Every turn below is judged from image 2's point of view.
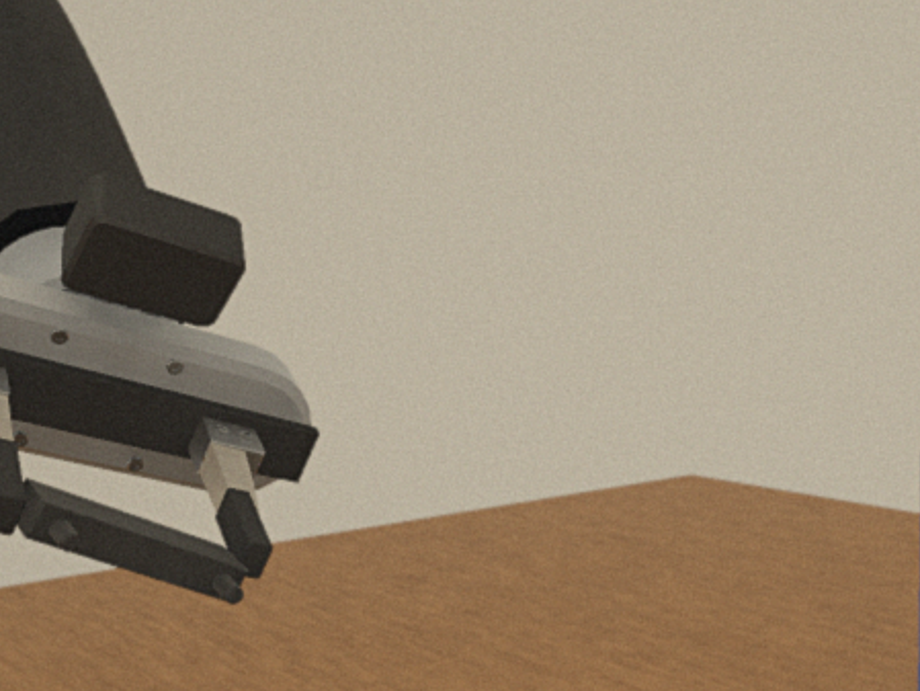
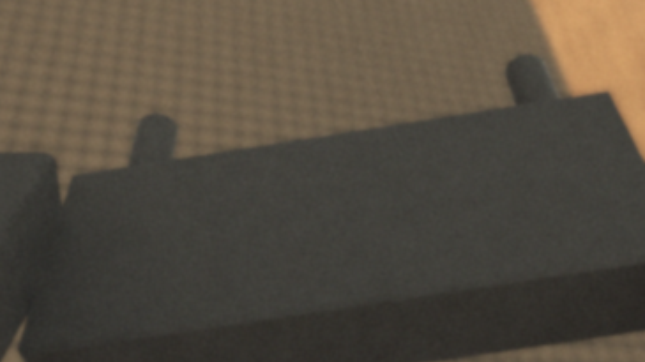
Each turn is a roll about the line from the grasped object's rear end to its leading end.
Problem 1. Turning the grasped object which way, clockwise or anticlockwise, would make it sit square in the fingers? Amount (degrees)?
8.8° clockwise

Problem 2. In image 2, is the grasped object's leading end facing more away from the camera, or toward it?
away
